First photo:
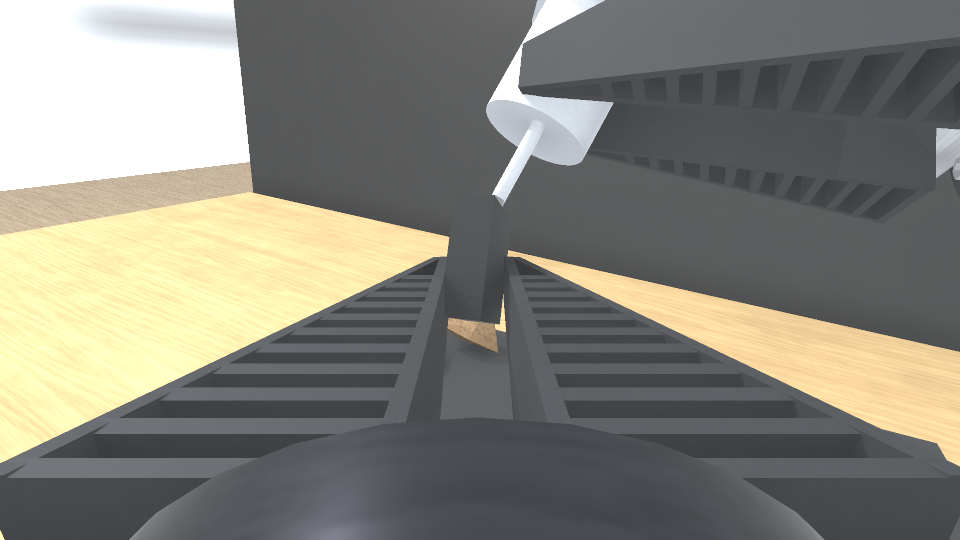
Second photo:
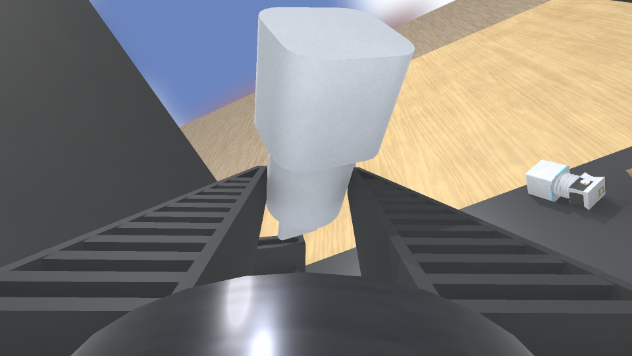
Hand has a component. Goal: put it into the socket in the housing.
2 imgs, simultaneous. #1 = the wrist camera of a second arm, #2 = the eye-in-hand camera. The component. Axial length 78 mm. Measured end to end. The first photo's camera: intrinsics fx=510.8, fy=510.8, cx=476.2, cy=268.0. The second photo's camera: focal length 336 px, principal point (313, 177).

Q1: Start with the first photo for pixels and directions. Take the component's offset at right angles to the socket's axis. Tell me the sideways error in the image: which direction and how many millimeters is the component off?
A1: Right, 2.1 mm
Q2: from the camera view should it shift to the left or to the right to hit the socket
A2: to the left
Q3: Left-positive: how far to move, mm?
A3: 2.1 mm
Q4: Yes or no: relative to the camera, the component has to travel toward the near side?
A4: Yes
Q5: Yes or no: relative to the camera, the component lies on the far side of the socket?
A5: Yes
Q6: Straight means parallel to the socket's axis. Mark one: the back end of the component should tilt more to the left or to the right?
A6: left
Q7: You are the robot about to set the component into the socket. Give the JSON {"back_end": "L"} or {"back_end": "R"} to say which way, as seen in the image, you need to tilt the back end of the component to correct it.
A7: {"back_end": "L"}
